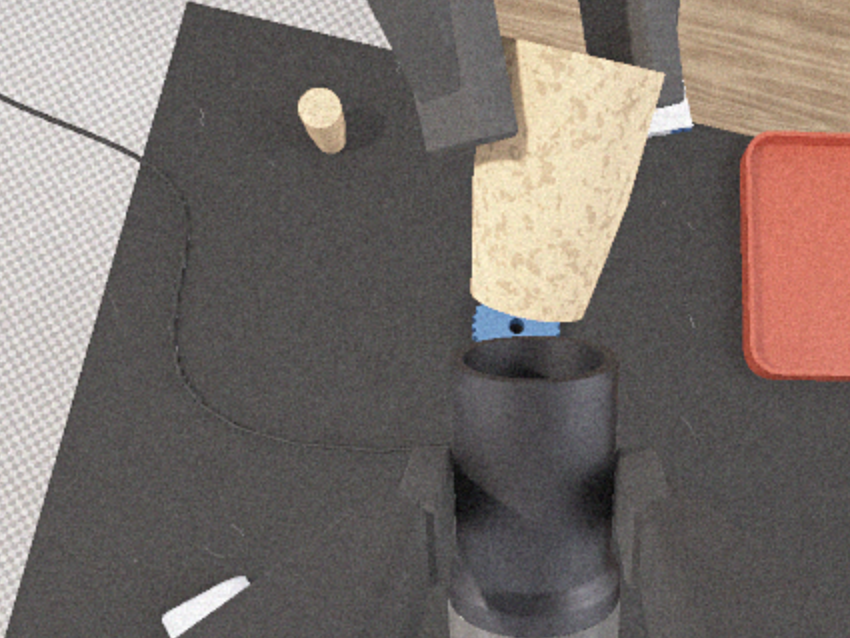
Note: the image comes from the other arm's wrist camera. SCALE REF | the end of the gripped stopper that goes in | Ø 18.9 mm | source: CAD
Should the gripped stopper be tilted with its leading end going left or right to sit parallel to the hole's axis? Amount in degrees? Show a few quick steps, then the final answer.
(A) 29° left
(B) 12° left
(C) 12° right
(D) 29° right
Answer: Leading end at [527, 302]
20 mm back along its center line: [561, 136]
If it were straight, that would be at [527, 132]
The difference has a component of 34.0 px right
At about 8.51 px/mm, that's 34.0 / 8.51 = 4.0 mm
Its back end leans asin(4.0 / 20) = 12° that way, so its leading end points left
Final answer: C
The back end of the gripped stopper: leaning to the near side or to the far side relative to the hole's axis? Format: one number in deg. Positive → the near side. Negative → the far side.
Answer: +3
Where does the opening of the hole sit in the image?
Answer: [534, 357]
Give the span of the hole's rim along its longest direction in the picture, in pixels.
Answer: 143 px
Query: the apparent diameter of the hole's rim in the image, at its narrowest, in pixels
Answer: 40 px
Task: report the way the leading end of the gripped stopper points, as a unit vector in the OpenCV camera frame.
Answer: [-0.20, 0.87, 0.46]
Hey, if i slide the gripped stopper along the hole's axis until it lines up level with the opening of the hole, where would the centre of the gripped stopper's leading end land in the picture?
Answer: [527, 360]
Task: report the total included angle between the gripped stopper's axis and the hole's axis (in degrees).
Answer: 12°
